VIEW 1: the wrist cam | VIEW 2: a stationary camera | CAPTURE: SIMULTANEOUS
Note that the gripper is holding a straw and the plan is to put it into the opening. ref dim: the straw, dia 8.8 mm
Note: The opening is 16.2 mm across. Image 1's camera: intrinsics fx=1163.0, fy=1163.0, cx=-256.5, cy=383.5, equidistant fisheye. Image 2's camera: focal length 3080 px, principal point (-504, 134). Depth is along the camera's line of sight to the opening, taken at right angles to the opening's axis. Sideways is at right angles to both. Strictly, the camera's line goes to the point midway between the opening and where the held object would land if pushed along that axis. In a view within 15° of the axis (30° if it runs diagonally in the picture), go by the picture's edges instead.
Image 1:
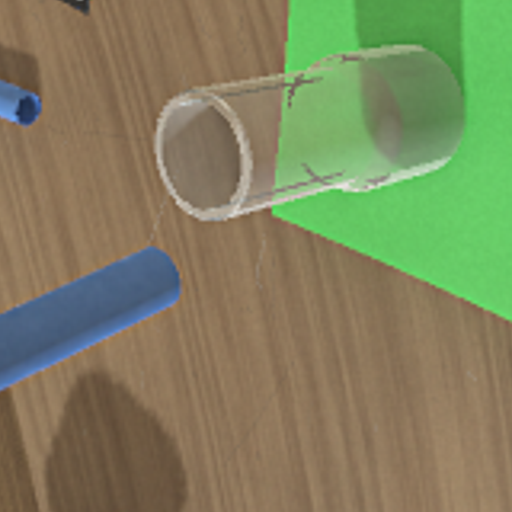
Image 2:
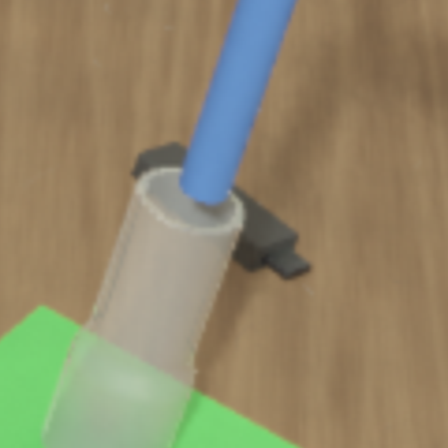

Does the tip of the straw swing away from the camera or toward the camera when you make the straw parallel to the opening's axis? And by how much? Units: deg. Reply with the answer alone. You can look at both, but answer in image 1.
2.1 deg away
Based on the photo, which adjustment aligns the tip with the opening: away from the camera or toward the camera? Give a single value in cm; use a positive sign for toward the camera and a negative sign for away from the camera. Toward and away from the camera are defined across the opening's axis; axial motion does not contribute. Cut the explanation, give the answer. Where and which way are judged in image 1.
0.2
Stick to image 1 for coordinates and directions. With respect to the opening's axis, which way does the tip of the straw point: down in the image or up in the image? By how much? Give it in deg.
6.3 deg up
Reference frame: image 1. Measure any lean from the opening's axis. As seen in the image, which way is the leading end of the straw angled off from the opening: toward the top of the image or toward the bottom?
top
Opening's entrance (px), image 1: (200, 155)
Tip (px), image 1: (158, 276)
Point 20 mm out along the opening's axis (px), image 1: (100, 178)
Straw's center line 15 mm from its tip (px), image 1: (80, 313)
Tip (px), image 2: (204, 185)
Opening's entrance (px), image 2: (190, 199)
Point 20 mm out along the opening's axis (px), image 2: (224, 106)
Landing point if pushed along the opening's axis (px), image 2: (182, 246)
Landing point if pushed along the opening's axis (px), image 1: (219, 257)
